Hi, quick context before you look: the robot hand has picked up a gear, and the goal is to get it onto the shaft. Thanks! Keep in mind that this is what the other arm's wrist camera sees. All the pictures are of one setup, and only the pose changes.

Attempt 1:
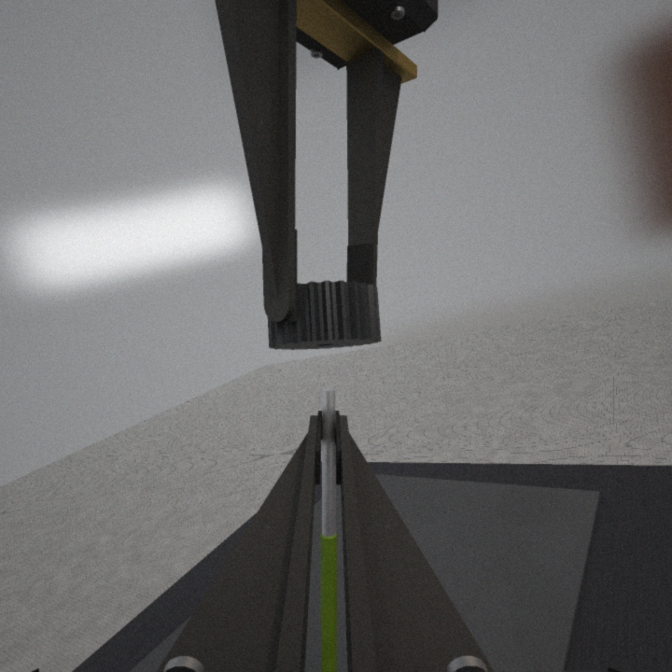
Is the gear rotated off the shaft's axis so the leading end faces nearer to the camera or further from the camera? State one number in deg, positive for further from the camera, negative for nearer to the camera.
-9.8
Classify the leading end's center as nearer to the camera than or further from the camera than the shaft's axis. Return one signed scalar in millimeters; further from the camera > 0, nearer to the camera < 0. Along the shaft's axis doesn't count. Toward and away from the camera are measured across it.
1
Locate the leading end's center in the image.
(325, 344)
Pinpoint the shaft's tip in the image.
(328, 389)

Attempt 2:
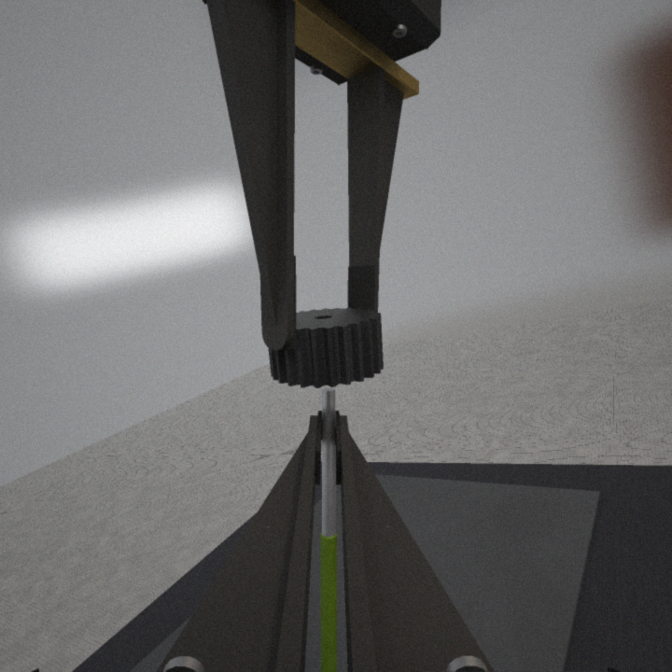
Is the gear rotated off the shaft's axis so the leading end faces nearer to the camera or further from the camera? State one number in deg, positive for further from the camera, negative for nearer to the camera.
8.1
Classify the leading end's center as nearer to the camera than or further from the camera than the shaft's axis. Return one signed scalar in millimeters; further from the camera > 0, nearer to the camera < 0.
0
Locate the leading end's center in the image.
(327, 369)
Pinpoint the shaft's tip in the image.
(328, 389)

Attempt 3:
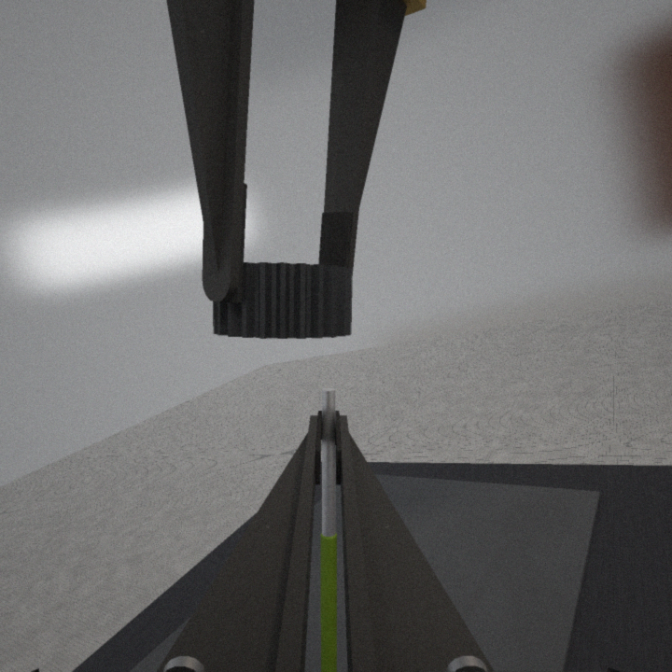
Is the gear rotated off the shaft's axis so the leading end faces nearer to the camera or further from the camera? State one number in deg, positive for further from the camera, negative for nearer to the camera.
0.4
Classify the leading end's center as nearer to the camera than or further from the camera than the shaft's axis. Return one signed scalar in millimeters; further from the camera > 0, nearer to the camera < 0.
-27
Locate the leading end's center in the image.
(283, 333)
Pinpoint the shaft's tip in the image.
(328, 389)

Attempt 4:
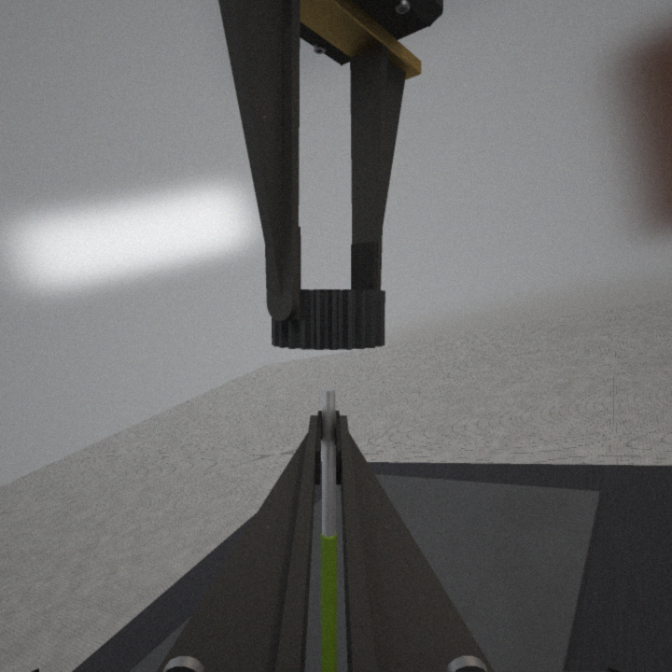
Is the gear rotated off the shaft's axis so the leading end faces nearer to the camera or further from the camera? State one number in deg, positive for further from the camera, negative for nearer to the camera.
0.0
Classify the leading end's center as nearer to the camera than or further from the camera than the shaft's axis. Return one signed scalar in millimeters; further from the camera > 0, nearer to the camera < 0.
0
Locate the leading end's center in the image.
(328, 344)
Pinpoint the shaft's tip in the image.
(328, 389)

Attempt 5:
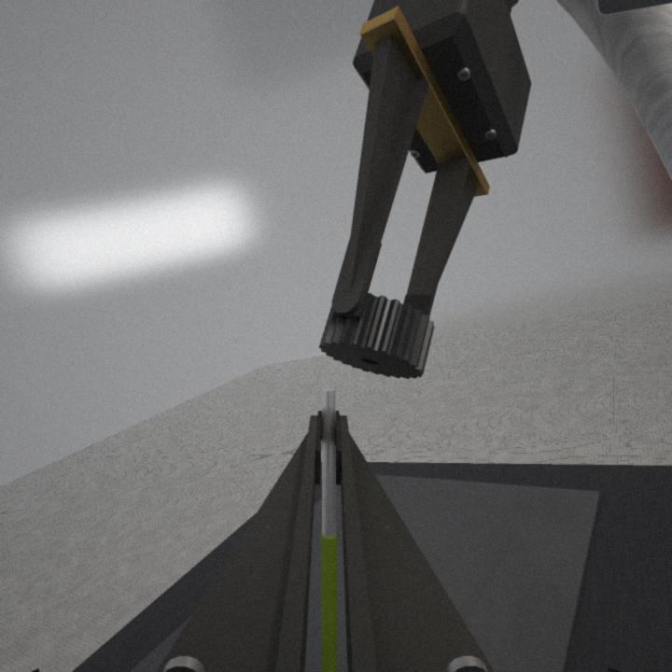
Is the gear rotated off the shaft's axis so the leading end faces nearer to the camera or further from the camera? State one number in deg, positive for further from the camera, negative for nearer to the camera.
-20.5
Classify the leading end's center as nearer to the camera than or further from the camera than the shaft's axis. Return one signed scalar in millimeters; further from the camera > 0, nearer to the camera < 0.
8
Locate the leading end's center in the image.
(370, 361)
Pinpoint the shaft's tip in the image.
(328, 389)

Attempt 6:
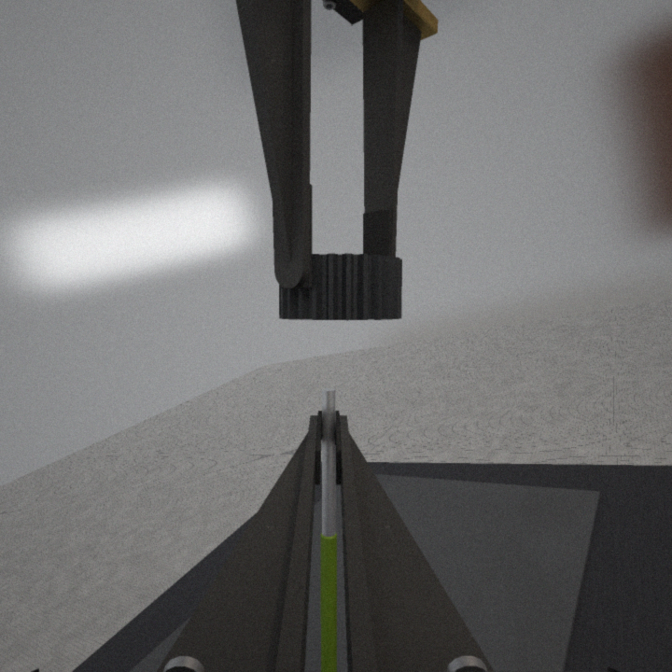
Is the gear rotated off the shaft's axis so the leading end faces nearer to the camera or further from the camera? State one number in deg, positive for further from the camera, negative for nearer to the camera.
0.0
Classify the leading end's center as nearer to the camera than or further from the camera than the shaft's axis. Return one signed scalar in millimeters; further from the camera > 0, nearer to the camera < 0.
-11
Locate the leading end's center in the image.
(340, 318)
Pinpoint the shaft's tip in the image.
(328, 389)

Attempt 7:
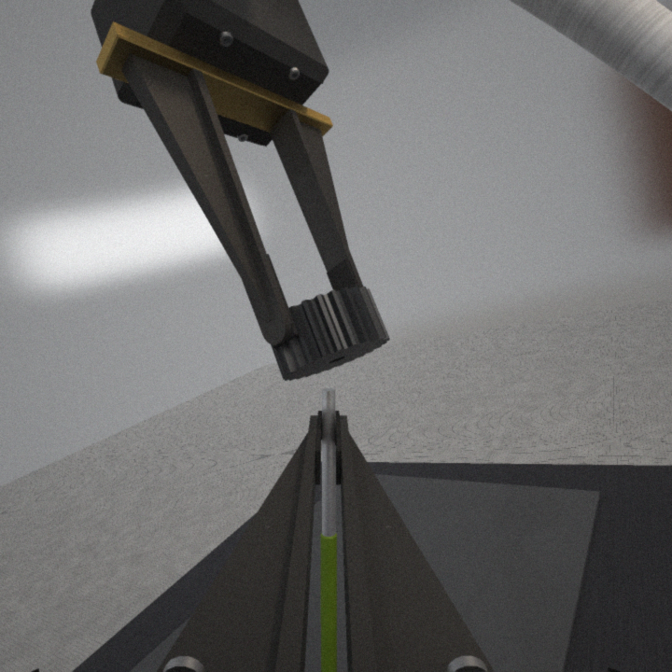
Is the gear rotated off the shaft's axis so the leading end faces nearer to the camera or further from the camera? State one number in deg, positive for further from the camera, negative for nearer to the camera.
-15.7
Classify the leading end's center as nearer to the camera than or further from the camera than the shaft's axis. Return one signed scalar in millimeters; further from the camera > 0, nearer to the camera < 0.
-2
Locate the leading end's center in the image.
(337, 359)
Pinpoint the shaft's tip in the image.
(328, 389)
